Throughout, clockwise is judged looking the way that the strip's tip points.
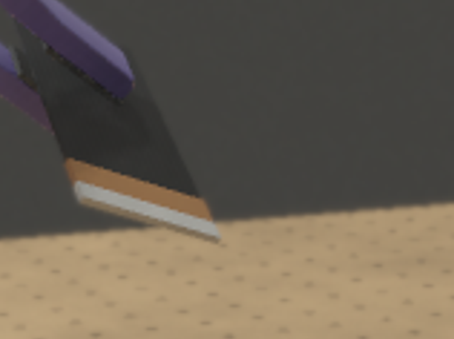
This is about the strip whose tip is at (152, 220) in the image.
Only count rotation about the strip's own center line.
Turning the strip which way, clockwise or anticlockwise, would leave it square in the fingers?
anticlockwise

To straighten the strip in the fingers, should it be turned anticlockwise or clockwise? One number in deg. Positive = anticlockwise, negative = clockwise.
18.9
